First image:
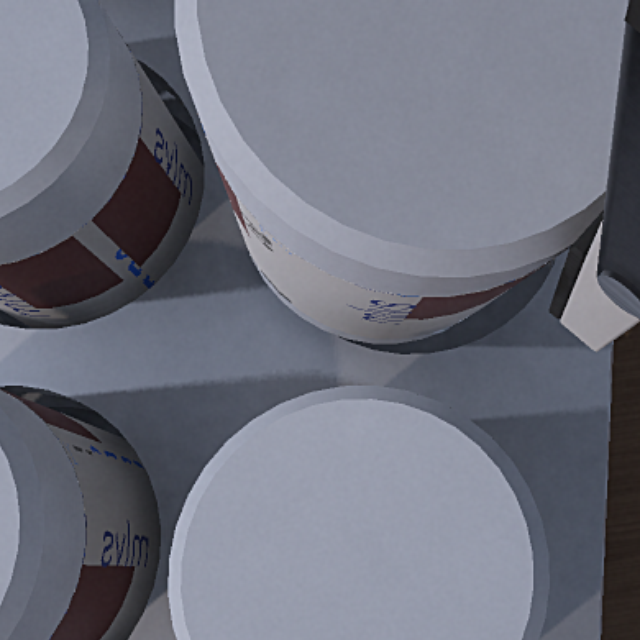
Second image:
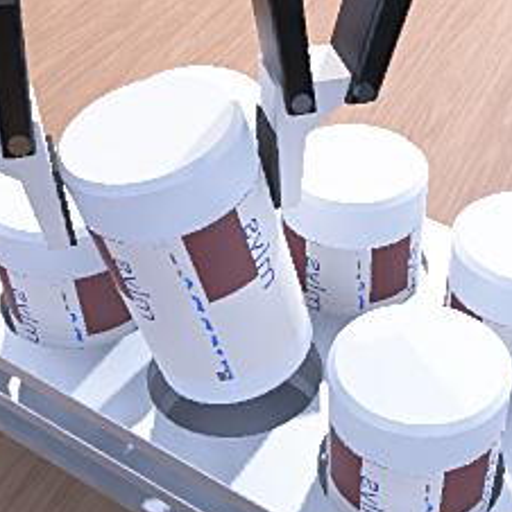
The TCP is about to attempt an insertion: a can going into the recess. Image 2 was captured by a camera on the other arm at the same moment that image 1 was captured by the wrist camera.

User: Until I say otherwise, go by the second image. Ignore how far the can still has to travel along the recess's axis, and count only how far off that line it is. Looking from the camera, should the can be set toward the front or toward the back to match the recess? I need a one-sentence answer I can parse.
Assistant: It should be set toward the front.

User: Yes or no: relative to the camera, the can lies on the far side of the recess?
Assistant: Yes

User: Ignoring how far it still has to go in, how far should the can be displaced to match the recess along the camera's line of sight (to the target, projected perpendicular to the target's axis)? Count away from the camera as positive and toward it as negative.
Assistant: -4.7 mm

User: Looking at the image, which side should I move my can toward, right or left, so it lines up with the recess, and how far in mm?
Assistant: Left, 1.4 mm

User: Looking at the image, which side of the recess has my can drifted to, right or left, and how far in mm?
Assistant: Right, 1.4 mm

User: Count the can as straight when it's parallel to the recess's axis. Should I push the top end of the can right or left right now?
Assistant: Right
